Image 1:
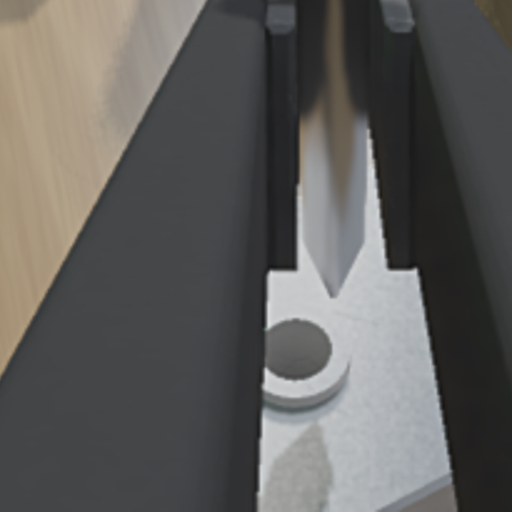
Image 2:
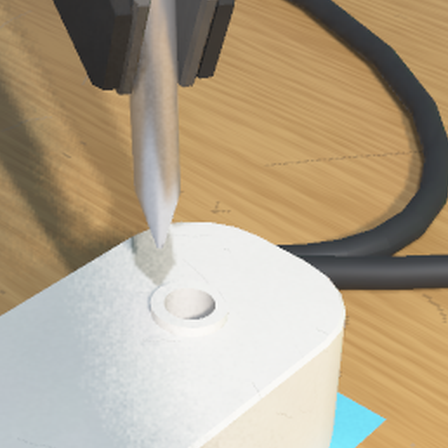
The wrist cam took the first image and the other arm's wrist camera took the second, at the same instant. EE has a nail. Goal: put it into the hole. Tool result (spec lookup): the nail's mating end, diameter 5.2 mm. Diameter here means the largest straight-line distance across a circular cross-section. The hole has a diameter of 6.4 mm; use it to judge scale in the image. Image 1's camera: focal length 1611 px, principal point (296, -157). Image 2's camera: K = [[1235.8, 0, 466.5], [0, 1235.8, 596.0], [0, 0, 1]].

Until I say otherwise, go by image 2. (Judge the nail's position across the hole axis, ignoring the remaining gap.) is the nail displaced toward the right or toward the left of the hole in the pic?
toward the left

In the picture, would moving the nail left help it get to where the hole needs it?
No

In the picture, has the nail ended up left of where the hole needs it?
Yes
